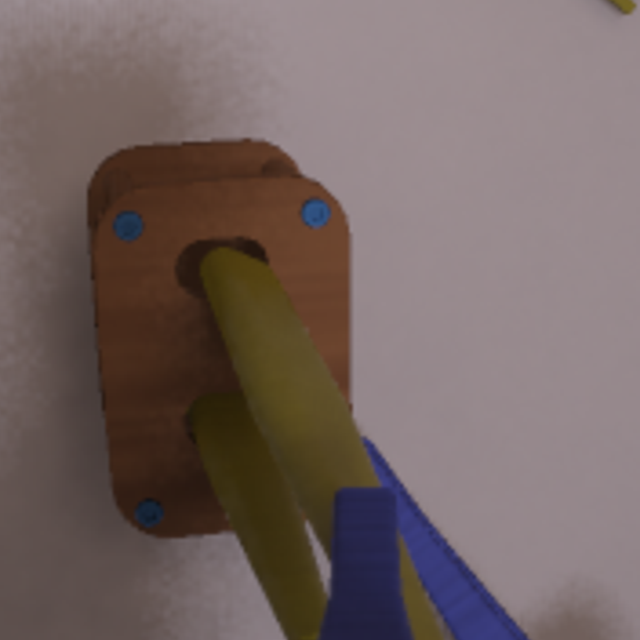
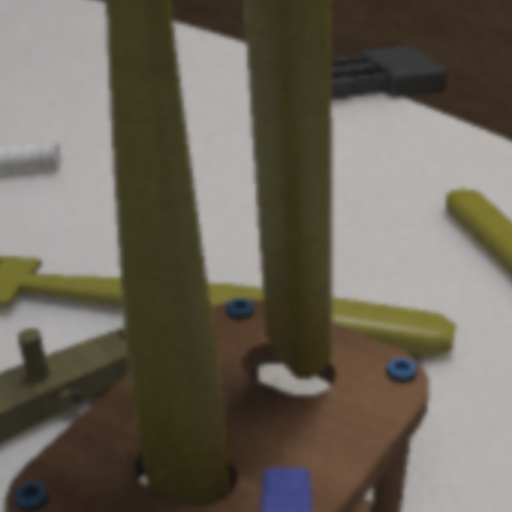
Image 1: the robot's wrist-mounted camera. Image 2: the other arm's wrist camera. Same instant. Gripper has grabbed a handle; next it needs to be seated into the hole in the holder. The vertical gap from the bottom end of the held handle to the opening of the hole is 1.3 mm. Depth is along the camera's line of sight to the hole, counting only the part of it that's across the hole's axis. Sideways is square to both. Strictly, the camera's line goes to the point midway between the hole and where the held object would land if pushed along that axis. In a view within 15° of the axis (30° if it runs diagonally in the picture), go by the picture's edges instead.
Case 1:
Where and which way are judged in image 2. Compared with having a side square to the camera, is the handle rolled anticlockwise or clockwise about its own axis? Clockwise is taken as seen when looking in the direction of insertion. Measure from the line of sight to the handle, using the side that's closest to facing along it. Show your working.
Across its leading end, its midline runs from (286, 369) to (311, 358)
Square to the camera, that would run from (285, 364) to (313, 363)
So it's rolled about 28° anticlockwise
So: Anticlockwise
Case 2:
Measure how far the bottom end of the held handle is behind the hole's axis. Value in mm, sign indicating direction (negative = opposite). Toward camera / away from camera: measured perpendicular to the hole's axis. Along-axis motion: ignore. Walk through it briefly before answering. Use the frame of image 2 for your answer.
Image 2: leading end at (299, 363), hole at (288, 367)
Image 1: leading end at (234, 267), hole at (222, 267)
Let g be the gap along the axis, d the offset away from image 2's camera, and s the offset to the right in image 2
s ≈ 1.5 mm
In image 2 it looks 0.5 mm out along the axis: 0.77 g + 0.63 d = 0.5
In image 1 it looks 0.8 mm out along the axis: 0.28 g - 0.95 d - 0.13 s = 0.8
Solving: g = 1.2 mm, d = -0.7 mm
So: -0.7
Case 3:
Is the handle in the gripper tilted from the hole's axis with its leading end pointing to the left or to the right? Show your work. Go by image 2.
Leading end at (299, 363)
50 mm back along its center line: (286, 22)
If it were straight, that would be at (302, 13)
The difference has a component of 15.4 px to the left
At about 9.37 px/mm, that's 15.4 / 9.37 = 1.6 mm
Its rear end leans asin(1.6 / 50) = 2° that way, so its leading end points to the right
So: Right
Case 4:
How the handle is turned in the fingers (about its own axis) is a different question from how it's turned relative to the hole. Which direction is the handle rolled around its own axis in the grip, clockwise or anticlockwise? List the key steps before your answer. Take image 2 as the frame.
Across its leading end, its midline runs from (286, 369) to (311, 358)
Square in the fingers, that would run from (291, 372) to (306, 355)
So it's rolled about 28° clockwise
So: Clockwise
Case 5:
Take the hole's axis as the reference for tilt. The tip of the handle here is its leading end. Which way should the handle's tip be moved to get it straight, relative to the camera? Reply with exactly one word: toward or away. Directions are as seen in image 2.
toward
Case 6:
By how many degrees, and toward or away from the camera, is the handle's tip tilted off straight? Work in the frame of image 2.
3 degrees, away from the camera.
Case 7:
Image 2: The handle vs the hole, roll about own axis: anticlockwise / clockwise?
Clockwise
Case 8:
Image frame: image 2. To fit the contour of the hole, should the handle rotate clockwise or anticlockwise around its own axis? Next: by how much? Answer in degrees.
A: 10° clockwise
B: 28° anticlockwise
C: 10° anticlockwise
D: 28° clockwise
B
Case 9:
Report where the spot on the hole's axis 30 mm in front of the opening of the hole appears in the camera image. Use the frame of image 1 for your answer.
(253, 326)
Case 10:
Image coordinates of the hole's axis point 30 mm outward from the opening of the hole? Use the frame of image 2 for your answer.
(288, 178)
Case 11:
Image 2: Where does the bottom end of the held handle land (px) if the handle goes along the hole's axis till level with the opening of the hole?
(299, 370)
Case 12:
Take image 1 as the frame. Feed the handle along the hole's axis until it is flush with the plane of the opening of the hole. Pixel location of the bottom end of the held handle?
(233, 265)
